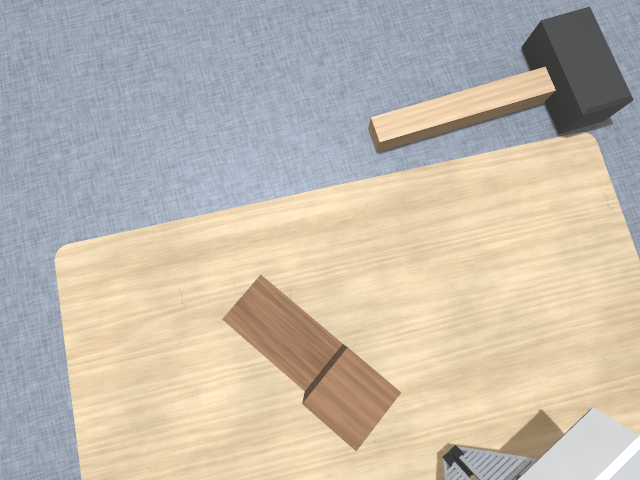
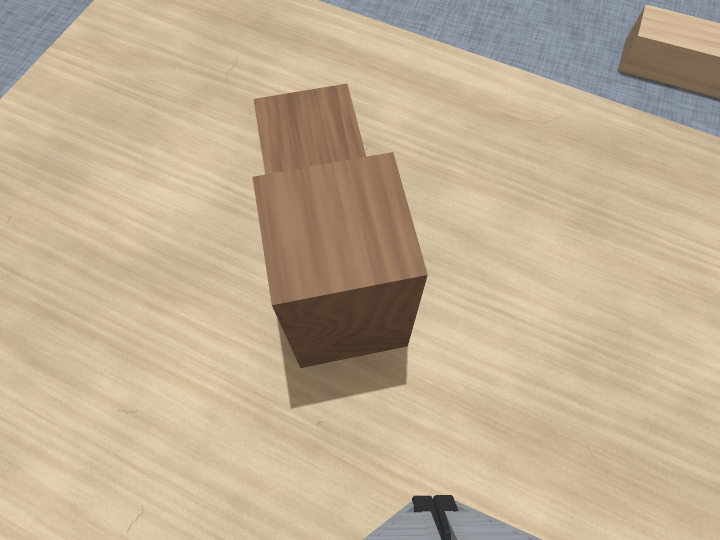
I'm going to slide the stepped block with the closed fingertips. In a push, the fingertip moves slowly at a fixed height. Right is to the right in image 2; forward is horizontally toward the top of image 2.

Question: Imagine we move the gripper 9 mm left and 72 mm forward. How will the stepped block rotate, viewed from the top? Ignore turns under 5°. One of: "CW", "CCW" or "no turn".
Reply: CCW

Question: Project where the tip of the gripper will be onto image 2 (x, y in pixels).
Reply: (396, 282)
